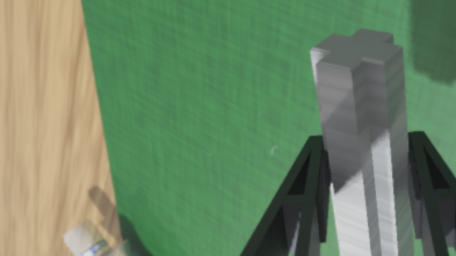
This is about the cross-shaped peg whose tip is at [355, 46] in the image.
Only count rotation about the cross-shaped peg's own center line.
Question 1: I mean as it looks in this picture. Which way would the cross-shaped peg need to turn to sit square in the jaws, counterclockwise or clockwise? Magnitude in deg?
31.2° counterclockwise
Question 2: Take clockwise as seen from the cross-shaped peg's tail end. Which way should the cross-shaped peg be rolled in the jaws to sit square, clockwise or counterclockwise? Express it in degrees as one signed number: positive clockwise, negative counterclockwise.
+31.2
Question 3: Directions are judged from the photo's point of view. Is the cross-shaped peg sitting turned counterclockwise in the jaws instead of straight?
no
